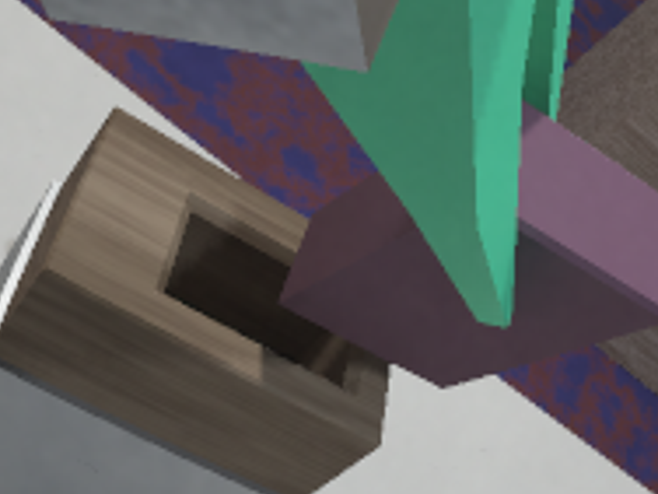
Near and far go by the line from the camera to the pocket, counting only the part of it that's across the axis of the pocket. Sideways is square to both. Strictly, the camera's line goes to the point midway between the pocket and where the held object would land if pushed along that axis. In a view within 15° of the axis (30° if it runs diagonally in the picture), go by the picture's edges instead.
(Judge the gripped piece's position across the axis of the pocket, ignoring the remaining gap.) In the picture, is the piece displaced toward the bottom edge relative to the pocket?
Yes
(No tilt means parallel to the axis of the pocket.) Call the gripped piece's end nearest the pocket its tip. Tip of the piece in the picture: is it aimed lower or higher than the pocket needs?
higher
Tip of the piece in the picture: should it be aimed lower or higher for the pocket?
lower
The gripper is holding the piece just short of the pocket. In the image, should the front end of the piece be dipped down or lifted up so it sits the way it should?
down
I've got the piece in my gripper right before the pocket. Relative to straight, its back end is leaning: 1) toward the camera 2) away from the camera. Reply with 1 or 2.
1
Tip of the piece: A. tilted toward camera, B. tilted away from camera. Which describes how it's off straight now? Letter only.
B
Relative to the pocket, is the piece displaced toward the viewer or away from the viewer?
Away from the viewer
